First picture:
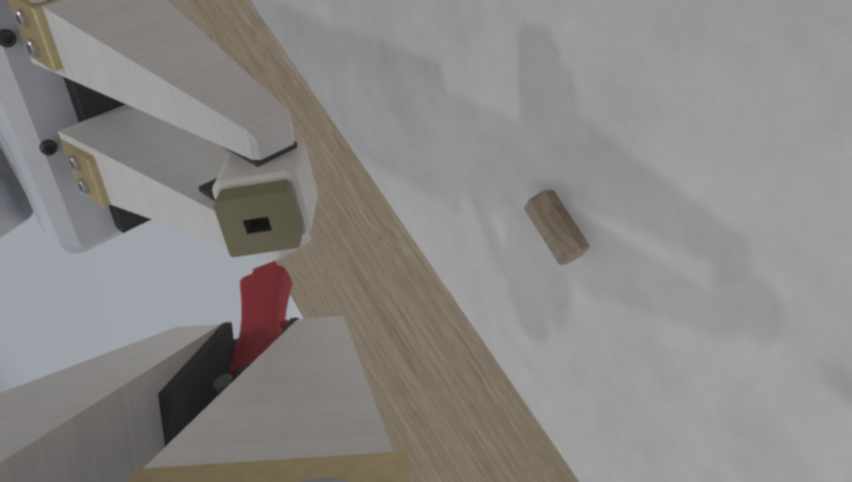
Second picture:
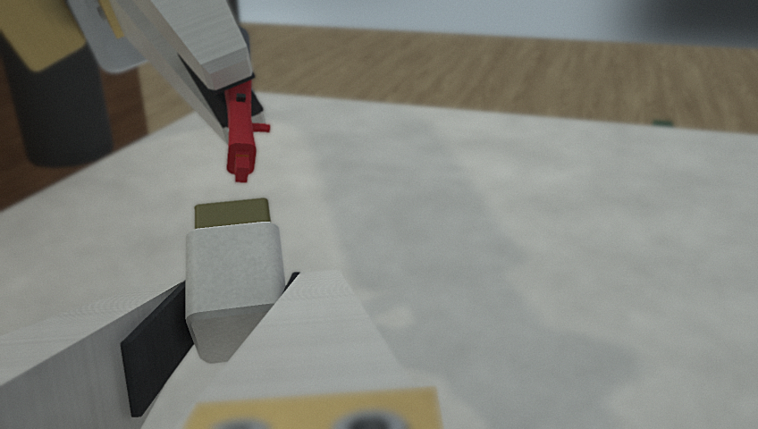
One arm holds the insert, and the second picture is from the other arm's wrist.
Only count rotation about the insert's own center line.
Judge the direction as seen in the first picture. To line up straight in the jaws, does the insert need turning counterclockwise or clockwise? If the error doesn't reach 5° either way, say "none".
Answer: Clockwise
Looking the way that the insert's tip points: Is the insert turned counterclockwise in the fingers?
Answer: Yes
